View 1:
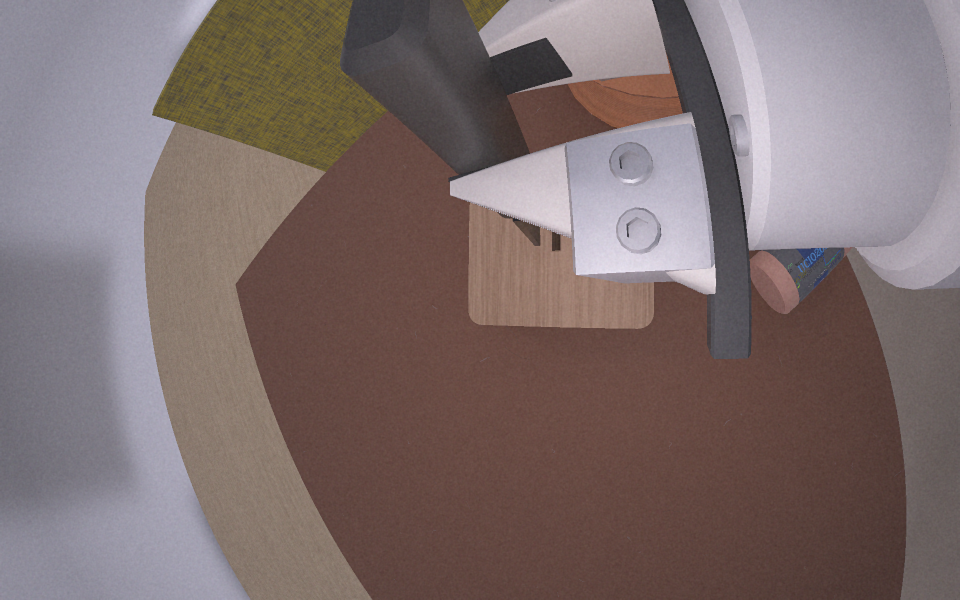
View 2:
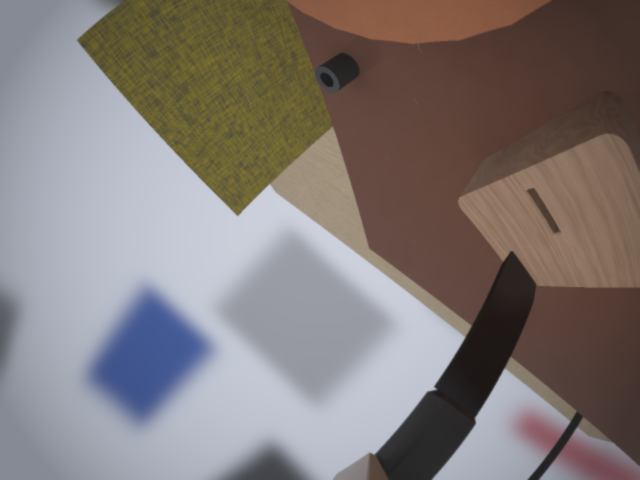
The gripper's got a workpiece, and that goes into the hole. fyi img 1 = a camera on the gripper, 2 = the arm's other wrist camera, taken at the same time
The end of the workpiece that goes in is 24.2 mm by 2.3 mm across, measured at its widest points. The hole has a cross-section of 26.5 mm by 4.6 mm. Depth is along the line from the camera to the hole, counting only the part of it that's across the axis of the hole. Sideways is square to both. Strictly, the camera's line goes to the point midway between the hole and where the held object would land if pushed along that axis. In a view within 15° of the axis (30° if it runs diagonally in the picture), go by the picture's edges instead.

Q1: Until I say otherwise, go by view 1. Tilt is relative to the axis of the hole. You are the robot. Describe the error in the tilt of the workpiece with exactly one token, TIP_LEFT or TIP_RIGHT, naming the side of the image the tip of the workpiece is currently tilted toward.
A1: TIP_LEFT
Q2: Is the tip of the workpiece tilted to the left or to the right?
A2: The tip is tilted to the left.
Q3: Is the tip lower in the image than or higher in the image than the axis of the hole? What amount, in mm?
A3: Lower, 4.1 mm
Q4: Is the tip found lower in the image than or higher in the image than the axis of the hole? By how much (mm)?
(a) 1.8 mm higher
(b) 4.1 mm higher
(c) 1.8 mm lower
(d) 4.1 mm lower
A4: d
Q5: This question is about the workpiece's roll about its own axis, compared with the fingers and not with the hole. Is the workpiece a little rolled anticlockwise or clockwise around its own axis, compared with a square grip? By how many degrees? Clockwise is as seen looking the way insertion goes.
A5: 0°
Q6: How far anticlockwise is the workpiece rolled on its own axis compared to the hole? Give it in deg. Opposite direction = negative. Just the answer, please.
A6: 2
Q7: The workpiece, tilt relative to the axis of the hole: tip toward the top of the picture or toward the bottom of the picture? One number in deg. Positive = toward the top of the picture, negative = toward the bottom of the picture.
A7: 1
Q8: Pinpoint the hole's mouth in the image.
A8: (555, 225)
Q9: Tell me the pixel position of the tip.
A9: (538, 222)
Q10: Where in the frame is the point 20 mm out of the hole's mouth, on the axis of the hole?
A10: (546, 217)
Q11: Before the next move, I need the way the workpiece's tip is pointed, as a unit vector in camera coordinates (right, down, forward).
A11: [0.28, 0.00, 0.96]
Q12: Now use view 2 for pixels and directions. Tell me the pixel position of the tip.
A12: (524, 268)
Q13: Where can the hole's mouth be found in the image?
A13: (544, 212)
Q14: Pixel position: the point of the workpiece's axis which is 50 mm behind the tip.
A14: (470, 382)
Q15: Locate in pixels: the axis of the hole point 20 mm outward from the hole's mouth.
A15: (530, 246)
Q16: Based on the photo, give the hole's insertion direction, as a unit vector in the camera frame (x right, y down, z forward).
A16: [0.68, -0.72, 0.15]
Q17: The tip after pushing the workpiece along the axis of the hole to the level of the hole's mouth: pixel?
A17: (545, 219)
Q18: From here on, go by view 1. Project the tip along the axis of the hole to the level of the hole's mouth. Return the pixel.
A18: (552, 233)
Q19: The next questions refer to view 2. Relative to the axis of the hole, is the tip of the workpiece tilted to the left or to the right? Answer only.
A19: Left
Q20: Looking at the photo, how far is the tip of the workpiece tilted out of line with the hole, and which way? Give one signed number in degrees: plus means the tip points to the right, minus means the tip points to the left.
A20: -6°
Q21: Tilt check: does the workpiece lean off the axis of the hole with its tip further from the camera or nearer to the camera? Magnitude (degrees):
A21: Further, 6°
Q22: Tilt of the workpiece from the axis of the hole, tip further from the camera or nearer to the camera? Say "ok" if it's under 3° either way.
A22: Further
